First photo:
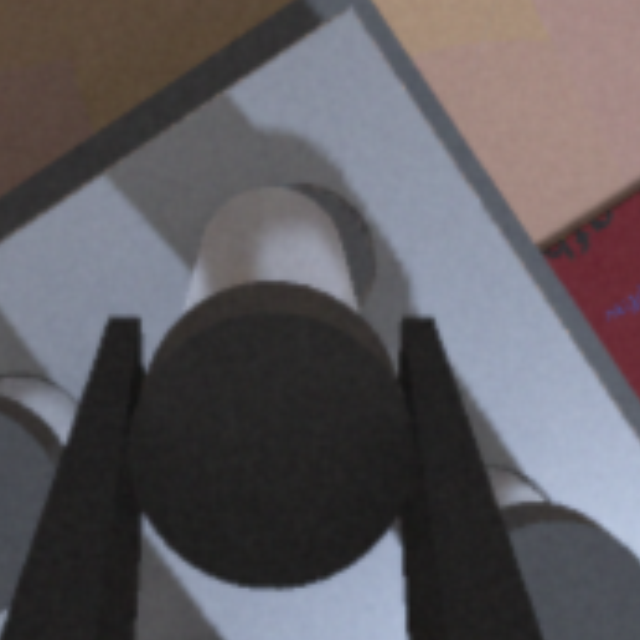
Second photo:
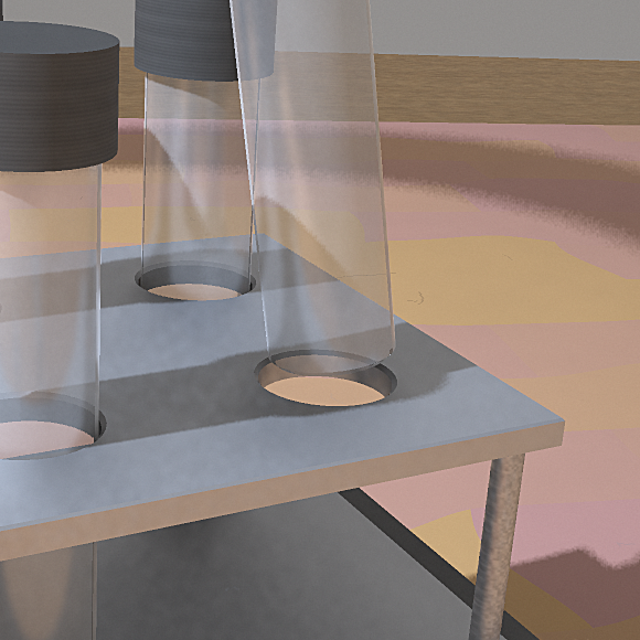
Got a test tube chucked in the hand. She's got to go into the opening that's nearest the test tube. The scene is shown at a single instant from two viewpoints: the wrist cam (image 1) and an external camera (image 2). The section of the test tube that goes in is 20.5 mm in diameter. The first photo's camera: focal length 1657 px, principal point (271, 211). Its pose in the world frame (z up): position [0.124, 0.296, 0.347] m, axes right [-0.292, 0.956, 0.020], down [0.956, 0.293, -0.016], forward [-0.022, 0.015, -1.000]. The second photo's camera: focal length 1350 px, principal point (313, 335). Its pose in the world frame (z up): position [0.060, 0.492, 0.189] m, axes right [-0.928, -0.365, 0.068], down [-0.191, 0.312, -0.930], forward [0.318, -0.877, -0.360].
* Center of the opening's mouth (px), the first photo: (298, 261)
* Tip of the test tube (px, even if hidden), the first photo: (271, 257)
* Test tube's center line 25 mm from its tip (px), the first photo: (271, 290)
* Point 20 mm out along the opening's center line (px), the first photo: (303, 263)
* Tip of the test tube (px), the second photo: (332, 355)
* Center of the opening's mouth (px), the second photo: (325, 376)
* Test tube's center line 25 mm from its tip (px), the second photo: (318, 203)
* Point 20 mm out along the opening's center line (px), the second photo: (335, 256)
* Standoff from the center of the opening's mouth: 2.1 mm
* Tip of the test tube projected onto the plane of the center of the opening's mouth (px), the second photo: (331, 367)
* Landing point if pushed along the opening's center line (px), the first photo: (270, 256)
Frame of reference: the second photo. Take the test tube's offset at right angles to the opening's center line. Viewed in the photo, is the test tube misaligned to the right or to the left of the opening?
Right
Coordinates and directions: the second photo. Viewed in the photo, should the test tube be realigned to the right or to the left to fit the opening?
Left
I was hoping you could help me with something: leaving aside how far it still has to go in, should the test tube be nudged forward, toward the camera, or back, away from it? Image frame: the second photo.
forward
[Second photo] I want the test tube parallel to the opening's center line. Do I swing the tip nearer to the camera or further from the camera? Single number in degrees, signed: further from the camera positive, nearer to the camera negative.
+2
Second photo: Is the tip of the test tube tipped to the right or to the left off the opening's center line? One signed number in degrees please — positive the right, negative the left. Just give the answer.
+9
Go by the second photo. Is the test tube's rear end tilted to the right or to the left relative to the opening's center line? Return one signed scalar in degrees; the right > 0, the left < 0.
-9
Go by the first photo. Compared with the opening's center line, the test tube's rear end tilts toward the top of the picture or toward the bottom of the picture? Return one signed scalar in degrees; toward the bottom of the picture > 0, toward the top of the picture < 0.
+9
